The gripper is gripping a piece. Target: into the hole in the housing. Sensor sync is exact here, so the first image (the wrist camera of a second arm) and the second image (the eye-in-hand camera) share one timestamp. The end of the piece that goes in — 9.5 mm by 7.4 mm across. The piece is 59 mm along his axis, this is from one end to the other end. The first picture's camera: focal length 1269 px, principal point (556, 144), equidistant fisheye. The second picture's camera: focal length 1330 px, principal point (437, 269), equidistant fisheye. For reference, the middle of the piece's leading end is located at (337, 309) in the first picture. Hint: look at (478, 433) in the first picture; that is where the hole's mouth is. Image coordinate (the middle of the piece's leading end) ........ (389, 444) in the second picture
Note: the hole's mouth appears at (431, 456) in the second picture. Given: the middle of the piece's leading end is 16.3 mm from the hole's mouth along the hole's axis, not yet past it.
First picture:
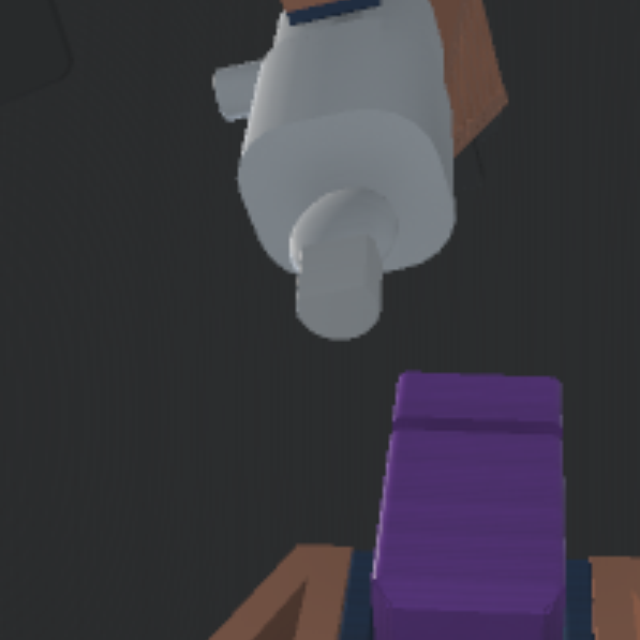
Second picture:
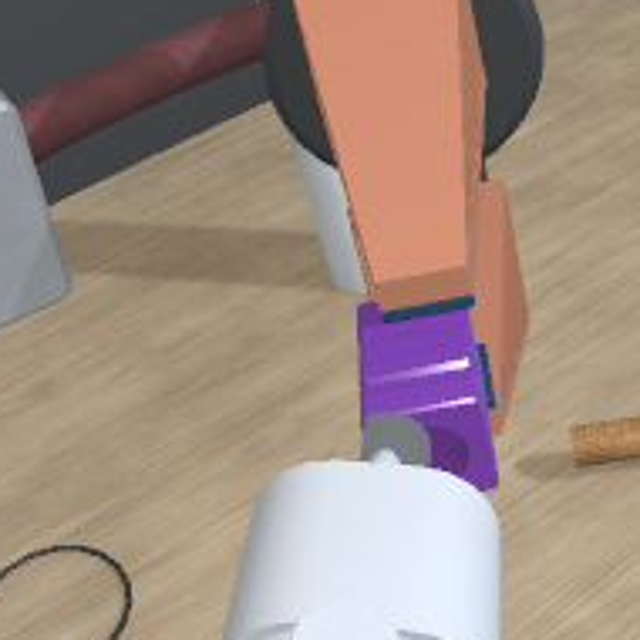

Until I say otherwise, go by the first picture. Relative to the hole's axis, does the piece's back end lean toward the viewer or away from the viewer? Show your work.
Tip at (337, 309)
50 mm back along its center line: (358, 74)
If it were straight, that would be at (384, 105)
The difference has a component of 28.2 px toward the viewer
At about 6.27 px/mm, that's 28.2 / 6.27 = 4.5 mm
Its back end leans asin(4.5 / 50) = 5° that way, so its tip points away from the viewer
=> toward

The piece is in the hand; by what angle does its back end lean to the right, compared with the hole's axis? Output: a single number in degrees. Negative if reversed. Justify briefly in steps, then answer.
Tip at (337, 309)
50 mm back along its center line: (358, 74)
If it were straight, that would be at (384, 105)
The difference has a component of 30.0 px to the left
At about 6.98 px/mm, that's 30.0 / 6.98 = 4.3 mm
Its back end leans asin(4.3 / 50) = 5° that way, so its tip points to the right
=> -5

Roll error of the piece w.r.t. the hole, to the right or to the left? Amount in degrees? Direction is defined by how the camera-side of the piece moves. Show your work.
Across its tip, its midline runs from (299, 316) to (376, 302)
Matched to the hole, that would run from (297, 309) to (378, 309)
So it's rolled about 14° to the left
=> 14° left
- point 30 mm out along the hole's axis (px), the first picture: (488, 267)
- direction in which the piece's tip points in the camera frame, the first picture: [0.08, 0.56, -0.82]
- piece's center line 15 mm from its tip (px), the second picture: (378, 529)
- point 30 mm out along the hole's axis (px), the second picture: (448, 625)
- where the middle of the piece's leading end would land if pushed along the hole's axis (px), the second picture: (384, 361)
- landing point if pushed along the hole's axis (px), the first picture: (316, 404)

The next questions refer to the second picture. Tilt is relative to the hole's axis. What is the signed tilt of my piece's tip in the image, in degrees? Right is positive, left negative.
6°

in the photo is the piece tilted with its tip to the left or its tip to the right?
right
